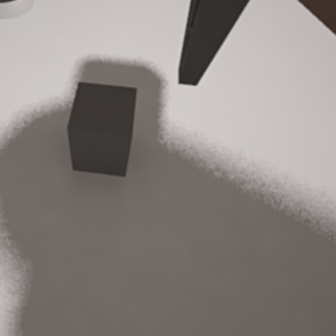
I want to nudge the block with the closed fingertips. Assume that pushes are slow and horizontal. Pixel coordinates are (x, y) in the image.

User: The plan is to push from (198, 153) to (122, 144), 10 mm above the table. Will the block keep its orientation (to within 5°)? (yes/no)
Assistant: yes

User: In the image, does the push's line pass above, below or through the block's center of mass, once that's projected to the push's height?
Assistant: Through it

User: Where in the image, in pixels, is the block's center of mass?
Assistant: (103, 131)

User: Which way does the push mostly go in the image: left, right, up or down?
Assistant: left
